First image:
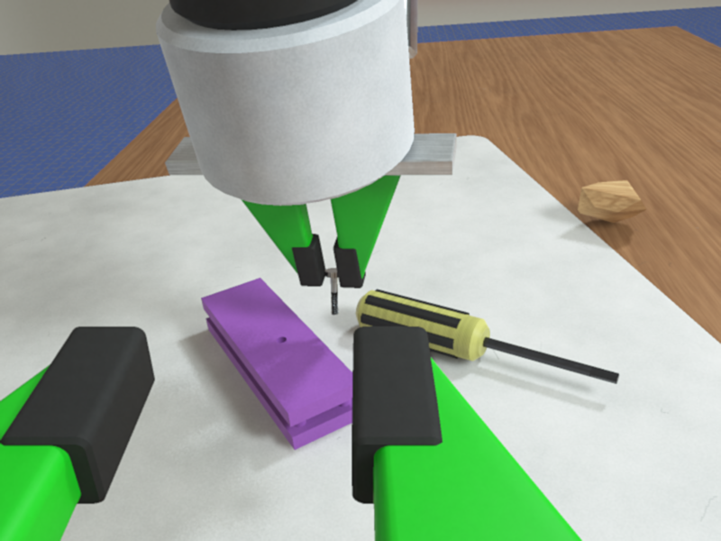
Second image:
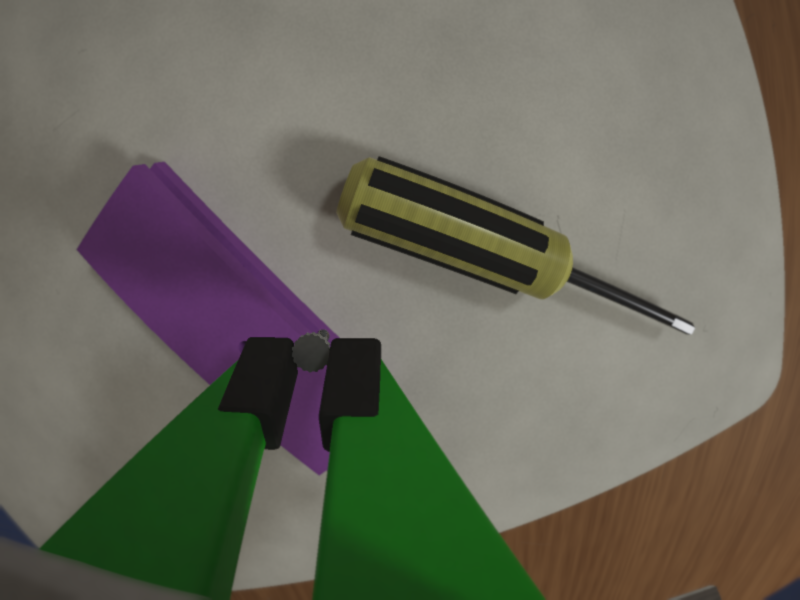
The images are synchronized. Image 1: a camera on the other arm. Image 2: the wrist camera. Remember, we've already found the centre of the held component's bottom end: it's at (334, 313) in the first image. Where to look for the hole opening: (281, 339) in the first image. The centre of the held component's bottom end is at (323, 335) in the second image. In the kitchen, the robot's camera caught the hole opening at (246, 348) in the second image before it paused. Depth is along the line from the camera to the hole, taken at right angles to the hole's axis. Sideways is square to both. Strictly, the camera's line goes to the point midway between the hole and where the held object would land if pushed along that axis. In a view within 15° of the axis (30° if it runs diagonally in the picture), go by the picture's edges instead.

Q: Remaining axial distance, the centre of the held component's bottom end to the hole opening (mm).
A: 9.0 mm
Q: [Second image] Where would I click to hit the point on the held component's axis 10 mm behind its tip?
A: (317, 344)
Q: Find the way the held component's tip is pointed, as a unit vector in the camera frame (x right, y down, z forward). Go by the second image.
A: [-0.02, -0.10, 1.00]
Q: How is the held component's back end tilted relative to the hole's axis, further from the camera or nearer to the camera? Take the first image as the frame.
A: further
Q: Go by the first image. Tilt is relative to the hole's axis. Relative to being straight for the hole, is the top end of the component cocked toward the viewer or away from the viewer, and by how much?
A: Away from the viewer, 13°
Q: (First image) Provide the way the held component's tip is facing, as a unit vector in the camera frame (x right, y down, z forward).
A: [0.01, 0.96, 0.29]
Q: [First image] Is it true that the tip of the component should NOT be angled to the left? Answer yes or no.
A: yes
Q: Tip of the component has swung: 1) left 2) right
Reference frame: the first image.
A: 1
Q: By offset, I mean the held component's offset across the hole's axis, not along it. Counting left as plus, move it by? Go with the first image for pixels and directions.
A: 23.0 mm
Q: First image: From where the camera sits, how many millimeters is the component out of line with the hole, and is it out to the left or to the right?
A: 23.0 mm, to the right
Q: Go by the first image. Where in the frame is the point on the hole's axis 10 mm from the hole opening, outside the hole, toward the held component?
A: (278, 319)
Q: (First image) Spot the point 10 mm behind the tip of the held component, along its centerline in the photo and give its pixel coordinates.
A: (334, 290)
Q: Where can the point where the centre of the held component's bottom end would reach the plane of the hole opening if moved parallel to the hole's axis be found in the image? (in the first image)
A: (336, 331)
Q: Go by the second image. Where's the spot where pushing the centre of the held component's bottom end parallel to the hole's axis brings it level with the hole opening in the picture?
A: (327, 320)
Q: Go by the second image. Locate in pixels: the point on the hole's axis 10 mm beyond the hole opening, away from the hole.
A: (234, 366)
